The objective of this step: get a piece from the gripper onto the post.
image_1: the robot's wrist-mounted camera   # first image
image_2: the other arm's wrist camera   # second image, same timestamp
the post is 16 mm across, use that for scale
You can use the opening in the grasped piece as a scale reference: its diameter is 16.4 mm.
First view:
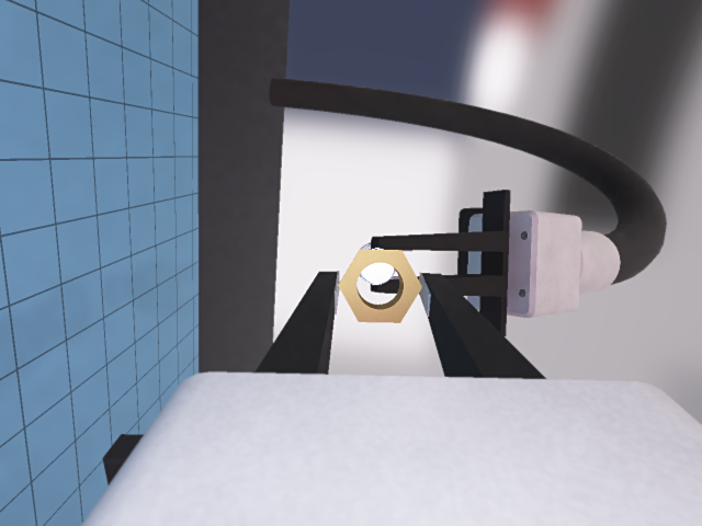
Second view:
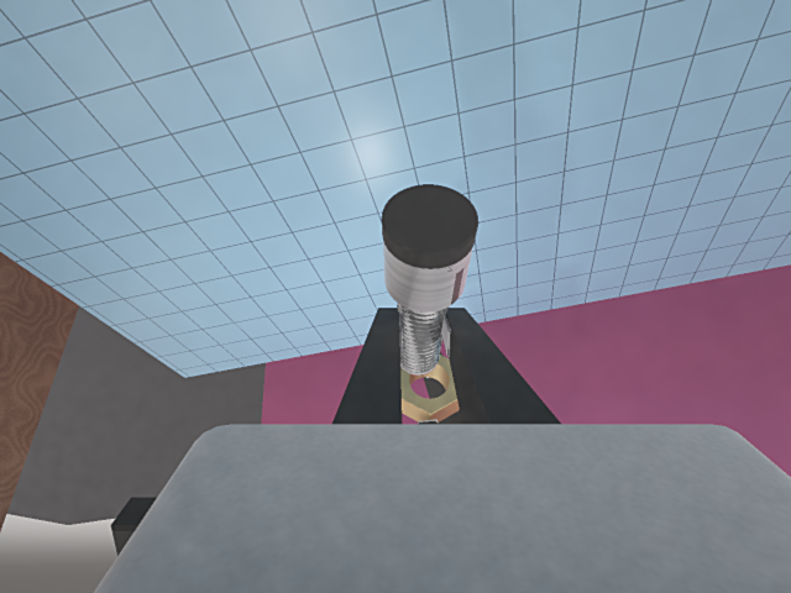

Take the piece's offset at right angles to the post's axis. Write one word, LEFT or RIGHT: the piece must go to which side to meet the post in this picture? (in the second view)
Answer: LEFT
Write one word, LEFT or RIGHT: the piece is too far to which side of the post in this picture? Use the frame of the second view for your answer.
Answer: RIGHT
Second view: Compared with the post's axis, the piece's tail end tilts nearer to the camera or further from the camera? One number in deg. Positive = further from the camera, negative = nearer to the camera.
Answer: -2
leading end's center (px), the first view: (378, 283)
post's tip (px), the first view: (377, 266)
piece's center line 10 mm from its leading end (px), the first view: (379, 285)
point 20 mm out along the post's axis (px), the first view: (377, 269)
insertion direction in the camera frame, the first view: [0.05, -0.04, 1.00]
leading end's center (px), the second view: (429, 380)
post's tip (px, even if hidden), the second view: (418, 356)
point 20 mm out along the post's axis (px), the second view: (416, 379)
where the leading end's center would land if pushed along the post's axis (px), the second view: (432, 357)
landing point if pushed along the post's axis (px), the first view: (377, 279)
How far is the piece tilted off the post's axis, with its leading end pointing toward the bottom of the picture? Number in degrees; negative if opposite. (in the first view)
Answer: 0
